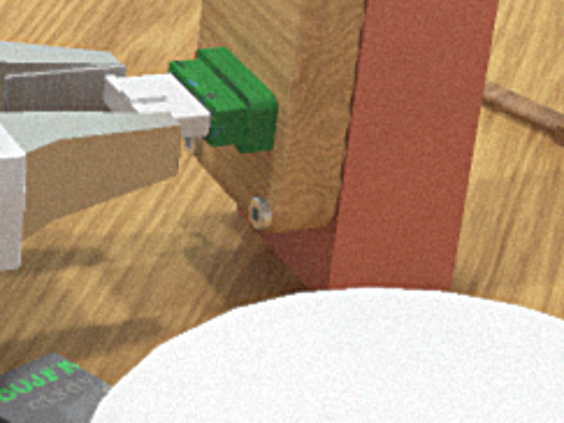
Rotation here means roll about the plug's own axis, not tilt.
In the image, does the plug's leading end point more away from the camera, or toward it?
away
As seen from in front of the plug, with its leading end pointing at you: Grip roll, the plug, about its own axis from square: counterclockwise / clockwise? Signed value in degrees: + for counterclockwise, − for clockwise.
0.0
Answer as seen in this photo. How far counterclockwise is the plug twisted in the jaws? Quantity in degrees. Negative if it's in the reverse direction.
0.0
